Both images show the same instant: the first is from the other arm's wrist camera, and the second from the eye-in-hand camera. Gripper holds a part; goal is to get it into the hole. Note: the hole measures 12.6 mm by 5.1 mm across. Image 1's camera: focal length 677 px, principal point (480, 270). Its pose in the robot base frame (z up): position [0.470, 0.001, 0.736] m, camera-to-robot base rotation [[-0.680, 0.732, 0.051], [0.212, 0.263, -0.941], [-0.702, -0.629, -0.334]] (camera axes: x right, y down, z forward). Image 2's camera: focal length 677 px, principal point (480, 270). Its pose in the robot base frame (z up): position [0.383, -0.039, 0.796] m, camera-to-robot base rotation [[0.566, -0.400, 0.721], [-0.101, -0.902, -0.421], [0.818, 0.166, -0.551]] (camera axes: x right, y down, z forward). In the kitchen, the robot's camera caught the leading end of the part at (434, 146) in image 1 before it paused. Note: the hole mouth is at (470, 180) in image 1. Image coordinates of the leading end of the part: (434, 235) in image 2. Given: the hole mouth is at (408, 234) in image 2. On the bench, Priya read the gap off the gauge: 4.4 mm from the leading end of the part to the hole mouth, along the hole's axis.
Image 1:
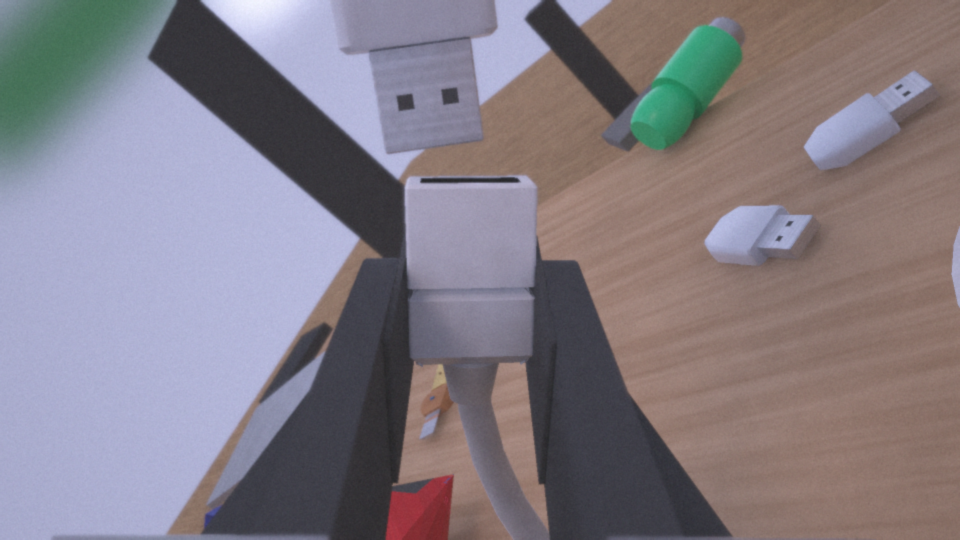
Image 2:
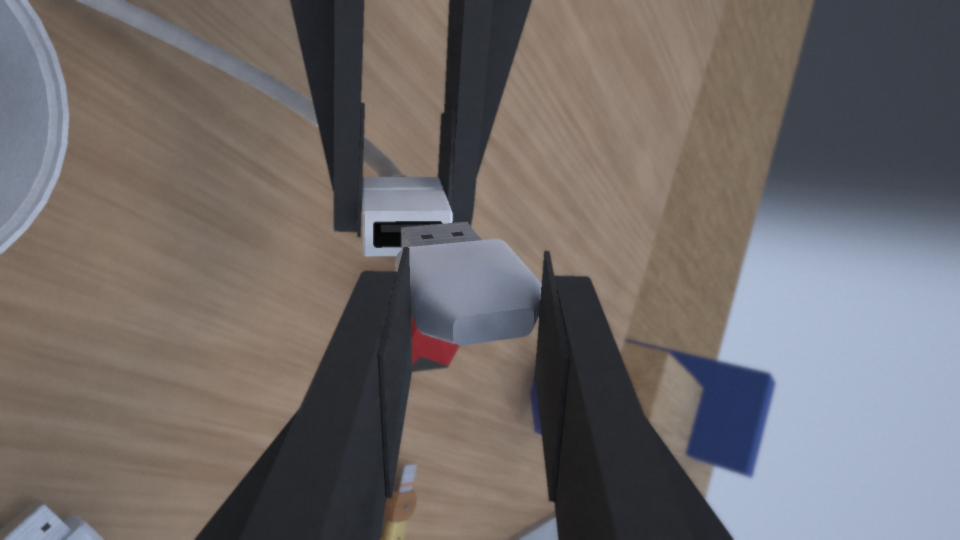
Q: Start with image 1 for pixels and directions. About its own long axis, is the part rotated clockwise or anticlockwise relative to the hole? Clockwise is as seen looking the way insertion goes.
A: Anticlockwise
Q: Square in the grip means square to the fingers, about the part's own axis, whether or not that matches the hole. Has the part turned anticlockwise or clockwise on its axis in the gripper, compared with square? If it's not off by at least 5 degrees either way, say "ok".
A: ok
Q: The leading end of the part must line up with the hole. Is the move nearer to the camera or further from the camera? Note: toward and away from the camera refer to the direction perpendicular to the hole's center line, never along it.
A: Further
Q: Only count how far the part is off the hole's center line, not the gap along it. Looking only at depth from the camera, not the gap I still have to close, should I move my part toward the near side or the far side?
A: Toward the far side.
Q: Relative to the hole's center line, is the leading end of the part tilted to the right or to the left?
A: Right
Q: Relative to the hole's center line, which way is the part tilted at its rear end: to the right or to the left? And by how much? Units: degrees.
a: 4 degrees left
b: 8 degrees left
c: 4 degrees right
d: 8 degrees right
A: b
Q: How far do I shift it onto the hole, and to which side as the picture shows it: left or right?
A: 4 mm to the right
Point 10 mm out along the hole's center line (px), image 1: (469, 99)
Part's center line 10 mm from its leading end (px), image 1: (422, 62)
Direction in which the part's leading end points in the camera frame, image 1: [0.13, 0.95, 0.27]
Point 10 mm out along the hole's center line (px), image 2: (411, 255)
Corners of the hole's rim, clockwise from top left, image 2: (372, 221), (442, 220), (442, 246), (373, 247)
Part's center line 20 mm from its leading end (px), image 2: (465, 283)
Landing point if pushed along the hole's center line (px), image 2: (432, 227)
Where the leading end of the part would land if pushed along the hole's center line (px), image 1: (435, 182)
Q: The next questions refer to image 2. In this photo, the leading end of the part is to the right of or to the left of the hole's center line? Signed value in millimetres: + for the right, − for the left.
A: 5
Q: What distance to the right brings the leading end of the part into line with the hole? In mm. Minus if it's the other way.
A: -5
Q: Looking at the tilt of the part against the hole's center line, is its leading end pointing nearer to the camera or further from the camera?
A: Nearer
